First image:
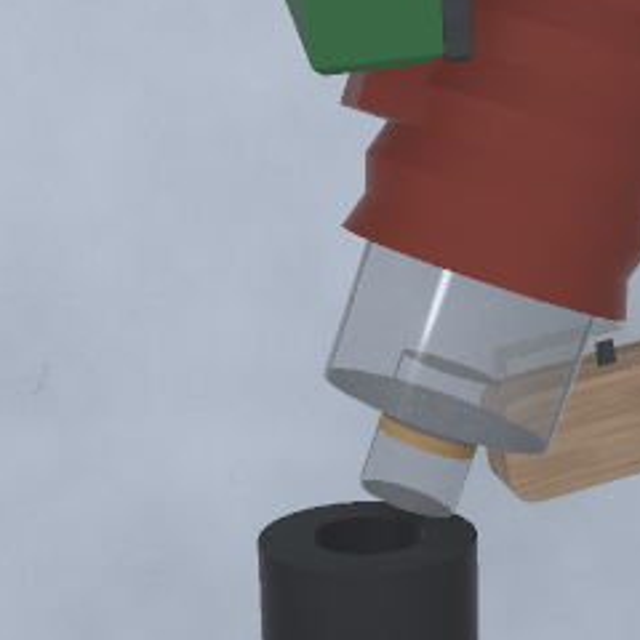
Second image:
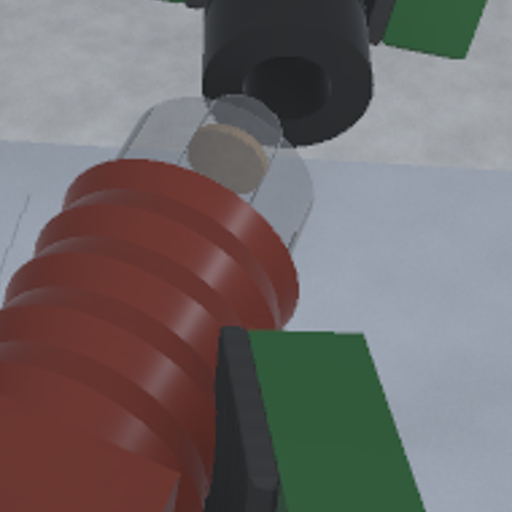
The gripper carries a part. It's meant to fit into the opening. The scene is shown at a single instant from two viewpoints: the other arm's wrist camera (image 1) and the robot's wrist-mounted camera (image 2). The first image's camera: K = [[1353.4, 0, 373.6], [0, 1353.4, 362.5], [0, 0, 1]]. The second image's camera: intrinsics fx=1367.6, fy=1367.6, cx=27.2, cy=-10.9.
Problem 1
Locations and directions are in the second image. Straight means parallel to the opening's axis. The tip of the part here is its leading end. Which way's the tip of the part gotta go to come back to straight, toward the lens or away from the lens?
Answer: Toward
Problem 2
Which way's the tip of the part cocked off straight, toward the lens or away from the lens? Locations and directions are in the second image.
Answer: Away
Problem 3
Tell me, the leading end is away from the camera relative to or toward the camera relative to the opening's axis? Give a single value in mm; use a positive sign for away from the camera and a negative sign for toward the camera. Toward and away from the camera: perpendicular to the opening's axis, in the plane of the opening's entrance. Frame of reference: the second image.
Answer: 2.9
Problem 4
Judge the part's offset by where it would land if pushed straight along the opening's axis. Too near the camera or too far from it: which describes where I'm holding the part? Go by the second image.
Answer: Too far from it.
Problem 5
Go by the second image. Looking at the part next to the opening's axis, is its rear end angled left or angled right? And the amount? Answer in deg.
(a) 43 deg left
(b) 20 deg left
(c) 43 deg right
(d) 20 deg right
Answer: b
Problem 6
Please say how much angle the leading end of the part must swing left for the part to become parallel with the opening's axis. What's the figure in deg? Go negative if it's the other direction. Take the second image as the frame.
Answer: 20
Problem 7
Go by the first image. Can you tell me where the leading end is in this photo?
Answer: (406, 497)
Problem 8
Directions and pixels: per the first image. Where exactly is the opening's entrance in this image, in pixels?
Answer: (367, 534)
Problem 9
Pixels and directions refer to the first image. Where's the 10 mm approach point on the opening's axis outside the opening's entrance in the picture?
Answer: (363, 383)
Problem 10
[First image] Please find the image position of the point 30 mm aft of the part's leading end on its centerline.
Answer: (555, 62)
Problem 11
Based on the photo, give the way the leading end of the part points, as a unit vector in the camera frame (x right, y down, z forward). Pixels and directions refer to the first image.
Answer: [-0.31, 0.94, 0.15]
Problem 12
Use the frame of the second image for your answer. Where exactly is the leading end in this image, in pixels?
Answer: (245, 123)
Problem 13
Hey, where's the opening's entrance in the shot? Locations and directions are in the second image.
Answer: (286, 88)
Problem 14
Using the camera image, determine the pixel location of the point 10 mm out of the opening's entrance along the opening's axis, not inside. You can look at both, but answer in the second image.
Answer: (291, 176)
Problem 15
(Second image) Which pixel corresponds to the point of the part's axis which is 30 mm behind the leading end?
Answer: (101, 397)
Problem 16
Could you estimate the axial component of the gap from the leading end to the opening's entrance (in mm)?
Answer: 1.2 mm
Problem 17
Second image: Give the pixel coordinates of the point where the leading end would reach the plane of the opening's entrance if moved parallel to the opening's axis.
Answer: (245, 113)
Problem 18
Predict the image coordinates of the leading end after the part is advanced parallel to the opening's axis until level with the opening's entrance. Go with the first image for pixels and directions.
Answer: (406, 515)
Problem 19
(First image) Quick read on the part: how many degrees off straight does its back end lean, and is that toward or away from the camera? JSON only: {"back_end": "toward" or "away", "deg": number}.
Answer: {"back_end": "away", "deg": 3}
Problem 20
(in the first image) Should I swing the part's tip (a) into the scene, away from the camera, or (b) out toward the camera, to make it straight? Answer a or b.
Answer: a
